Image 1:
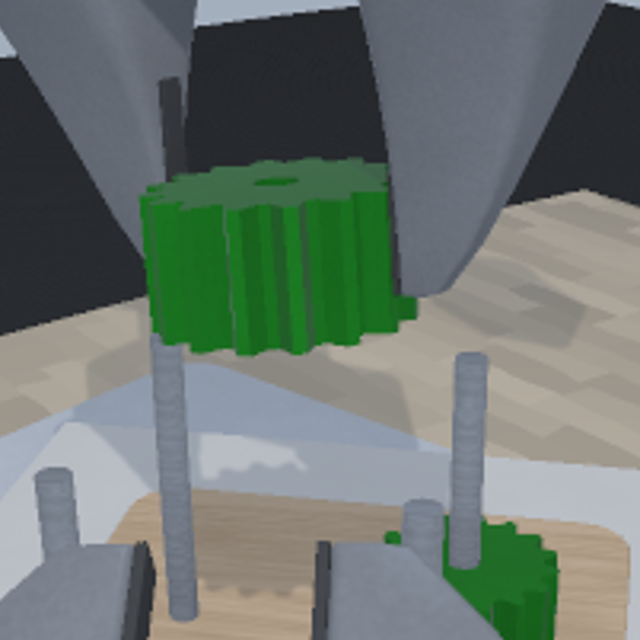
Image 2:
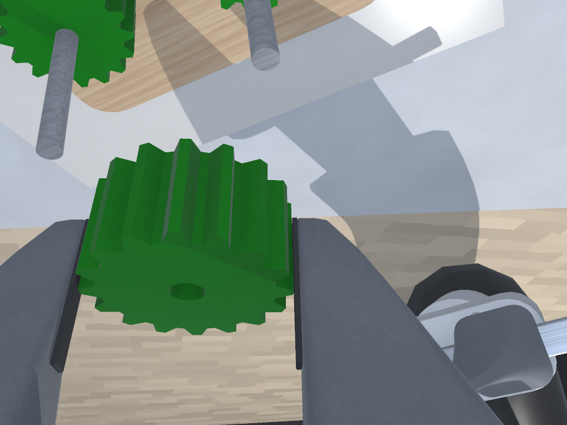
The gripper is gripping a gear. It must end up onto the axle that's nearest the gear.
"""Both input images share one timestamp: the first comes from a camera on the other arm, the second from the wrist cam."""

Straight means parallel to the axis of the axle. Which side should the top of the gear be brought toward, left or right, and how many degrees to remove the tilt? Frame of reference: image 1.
Right, 4°
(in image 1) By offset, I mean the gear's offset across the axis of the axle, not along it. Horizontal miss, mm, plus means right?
-20.5 mm
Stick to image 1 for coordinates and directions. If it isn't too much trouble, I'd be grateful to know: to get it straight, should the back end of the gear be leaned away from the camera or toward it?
Toward
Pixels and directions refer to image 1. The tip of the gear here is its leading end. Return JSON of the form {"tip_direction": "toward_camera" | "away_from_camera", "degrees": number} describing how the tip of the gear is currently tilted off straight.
{"tip_direction": "toward_camera", "degrees": 6}
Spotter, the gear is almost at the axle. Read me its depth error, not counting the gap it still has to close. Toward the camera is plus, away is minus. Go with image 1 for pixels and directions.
-1.7 mm
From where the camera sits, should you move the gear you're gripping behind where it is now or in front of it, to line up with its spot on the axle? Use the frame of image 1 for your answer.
In front
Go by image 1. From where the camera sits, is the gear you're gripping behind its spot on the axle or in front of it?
Behind
